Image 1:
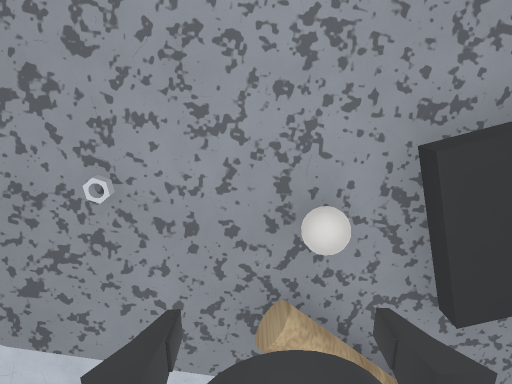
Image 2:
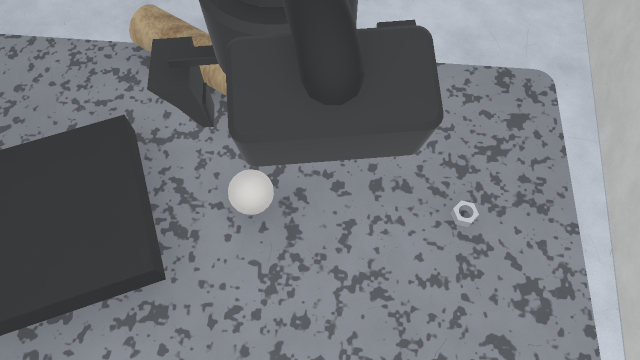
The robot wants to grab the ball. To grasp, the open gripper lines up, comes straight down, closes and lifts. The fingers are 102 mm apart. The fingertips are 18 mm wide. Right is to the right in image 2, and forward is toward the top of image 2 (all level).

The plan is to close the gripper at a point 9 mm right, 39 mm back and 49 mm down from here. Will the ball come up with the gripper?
No.
